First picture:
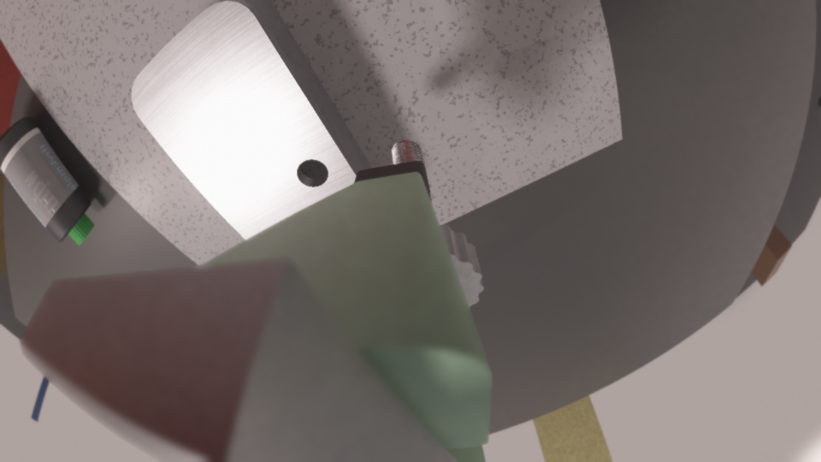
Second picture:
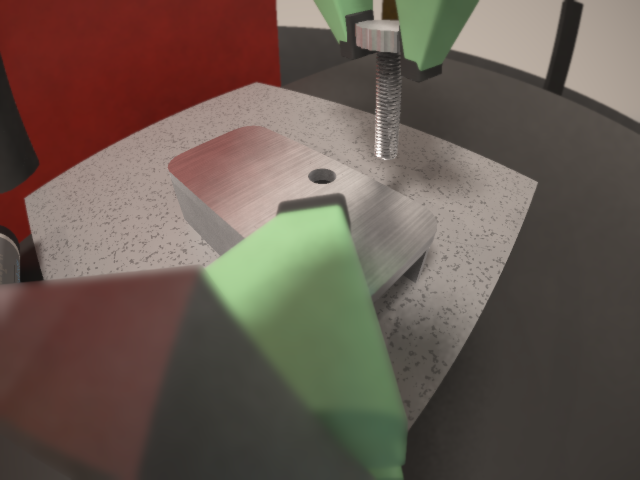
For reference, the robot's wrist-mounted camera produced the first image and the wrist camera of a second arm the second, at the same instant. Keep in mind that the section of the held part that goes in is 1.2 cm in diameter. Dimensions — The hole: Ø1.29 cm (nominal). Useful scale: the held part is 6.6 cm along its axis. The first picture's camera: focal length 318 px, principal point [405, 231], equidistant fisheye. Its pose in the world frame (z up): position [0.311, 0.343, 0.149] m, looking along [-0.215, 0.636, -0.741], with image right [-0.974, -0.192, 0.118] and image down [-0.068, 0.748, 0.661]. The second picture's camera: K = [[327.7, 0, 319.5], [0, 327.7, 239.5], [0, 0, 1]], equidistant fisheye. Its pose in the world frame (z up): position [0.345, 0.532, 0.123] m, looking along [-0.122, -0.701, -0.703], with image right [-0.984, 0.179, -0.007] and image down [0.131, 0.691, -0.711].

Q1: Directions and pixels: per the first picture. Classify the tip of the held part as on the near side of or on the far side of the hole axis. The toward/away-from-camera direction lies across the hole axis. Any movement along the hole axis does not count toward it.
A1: Near side
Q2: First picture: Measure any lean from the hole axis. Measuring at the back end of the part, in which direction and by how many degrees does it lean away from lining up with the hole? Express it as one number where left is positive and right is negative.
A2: +4°
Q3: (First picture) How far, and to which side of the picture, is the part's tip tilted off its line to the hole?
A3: 4° to the right
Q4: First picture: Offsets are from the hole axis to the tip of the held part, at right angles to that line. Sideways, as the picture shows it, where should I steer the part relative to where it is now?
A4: Further left
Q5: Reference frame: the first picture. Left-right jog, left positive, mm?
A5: 36.8 mm
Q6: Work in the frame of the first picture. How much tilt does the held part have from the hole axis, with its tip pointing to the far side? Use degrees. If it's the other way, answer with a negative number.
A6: -1
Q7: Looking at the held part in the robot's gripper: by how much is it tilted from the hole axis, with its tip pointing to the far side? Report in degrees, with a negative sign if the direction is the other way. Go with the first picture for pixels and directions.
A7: -1
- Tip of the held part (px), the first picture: [407, 152]
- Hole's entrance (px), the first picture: [312, 173]
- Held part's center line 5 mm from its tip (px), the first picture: [407, 158]
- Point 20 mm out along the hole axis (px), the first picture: [305, 203]
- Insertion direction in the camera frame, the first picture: [-0.12, -0.66, 0.74]
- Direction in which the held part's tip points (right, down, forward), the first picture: [-0.04, -0.68, 0.73]
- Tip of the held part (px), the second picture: [385, 154]
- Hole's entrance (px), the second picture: [322, 176]
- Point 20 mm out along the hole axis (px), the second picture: [322, 136]
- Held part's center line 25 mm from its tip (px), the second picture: [388, 110]
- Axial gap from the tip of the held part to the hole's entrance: 0.6 mm
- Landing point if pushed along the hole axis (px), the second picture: [385, 155]
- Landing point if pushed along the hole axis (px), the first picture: [407, 151]
